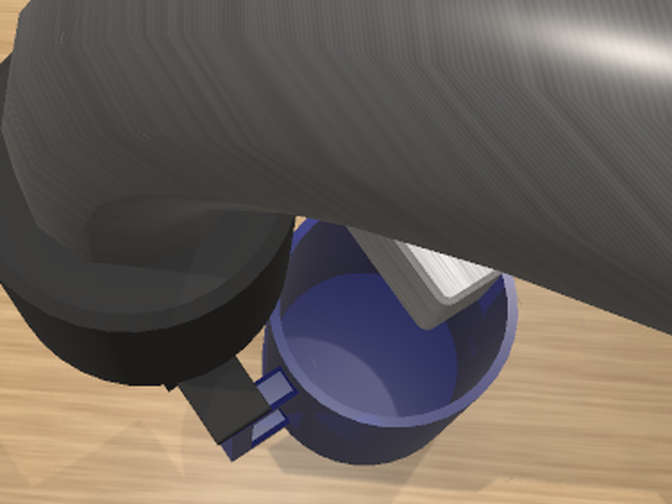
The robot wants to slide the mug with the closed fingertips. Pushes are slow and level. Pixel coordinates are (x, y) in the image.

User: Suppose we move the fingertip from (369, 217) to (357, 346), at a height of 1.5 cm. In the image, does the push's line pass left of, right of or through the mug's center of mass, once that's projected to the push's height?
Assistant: Through it

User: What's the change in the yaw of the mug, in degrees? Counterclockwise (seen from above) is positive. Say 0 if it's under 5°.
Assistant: 0
